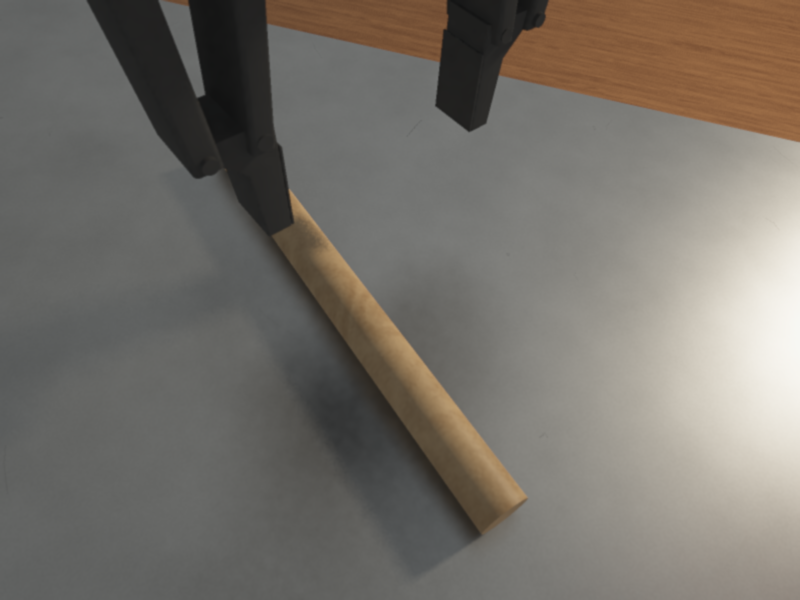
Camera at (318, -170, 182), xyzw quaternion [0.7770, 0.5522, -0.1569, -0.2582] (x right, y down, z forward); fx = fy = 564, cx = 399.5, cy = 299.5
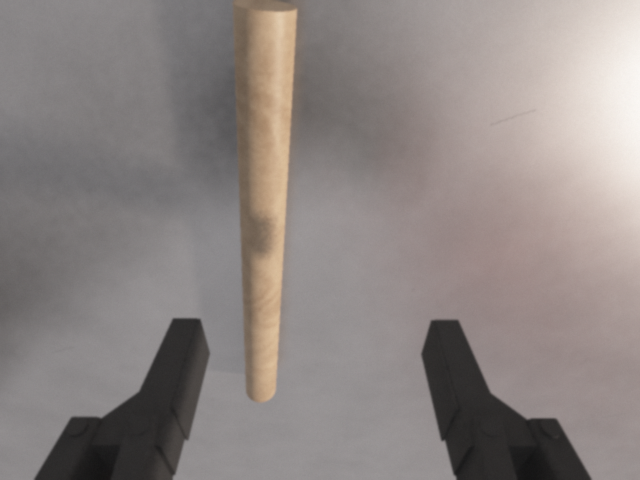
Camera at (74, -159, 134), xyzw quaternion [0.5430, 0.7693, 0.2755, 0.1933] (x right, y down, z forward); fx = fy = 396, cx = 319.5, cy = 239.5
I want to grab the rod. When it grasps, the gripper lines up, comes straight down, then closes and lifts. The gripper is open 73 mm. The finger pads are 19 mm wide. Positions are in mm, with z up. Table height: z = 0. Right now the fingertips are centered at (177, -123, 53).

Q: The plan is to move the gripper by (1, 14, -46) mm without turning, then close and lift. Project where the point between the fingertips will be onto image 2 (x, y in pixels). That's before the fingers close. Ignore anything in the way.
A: (346, 256)

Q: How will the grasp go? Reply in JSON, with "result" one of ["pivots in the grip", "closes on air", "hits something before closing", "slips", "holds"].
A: {"result": "hits something before closing"}

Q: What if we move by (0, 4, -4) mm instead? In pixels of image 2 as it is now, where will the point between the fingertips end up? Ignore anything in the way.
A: (326, 329)

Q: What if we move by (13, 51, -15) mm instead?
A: (422, 351)

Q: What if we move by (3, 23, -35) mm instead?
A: (365, 282)
